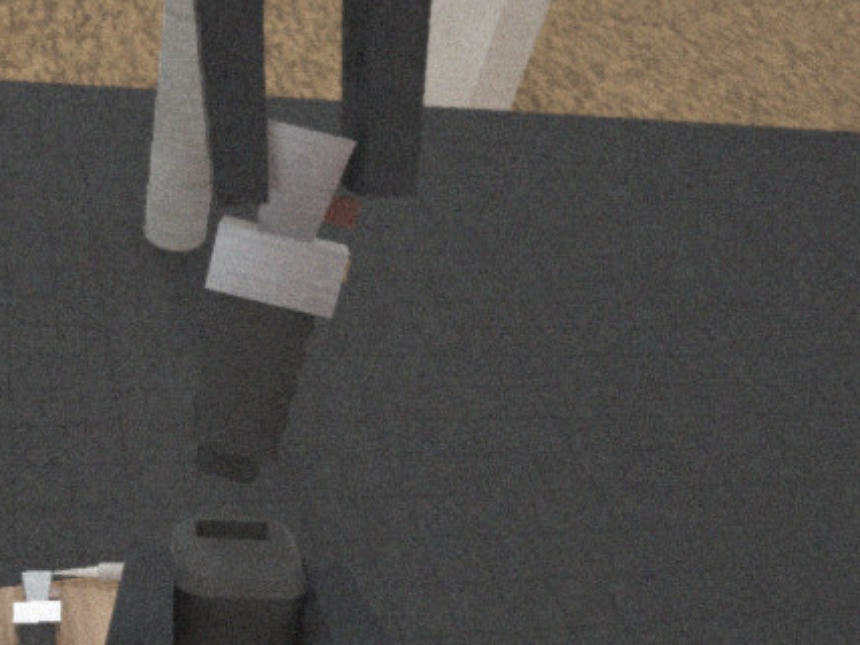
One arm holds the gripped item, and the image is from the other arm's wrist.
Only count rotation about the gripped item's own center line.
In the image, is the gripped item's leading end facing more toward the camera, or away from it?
Away
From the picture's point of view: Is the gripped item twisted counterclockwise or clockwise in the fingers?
Clockwise
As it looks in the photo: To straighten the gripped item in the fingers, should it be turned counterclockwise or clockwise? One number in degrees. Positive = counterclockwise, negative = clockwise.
8
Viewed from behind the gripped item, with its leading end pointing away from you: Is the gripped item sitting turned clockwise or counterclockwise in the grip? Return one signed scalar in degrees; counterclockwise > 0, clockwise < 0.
-8
